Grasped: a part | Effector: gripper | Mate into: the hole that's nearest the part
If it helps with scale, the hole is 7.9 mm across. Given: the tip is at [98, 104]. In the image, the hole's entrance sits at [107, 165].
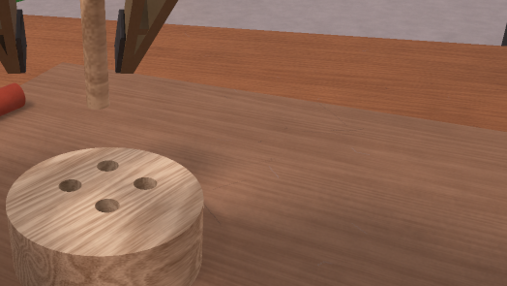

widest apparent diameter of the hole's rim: 22 px
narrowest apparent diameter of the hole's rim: 11 px
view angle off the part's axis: 66°
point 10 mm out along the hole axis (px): [106, 140]
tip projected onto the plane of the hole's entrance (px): [101, 167]
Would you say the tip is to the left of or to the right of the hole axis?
left
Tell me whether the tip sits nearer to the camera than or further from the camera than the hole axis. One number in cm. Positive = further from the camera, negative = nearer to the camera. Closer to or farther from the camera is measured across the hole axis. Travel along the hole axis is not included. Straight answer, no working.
-0.10
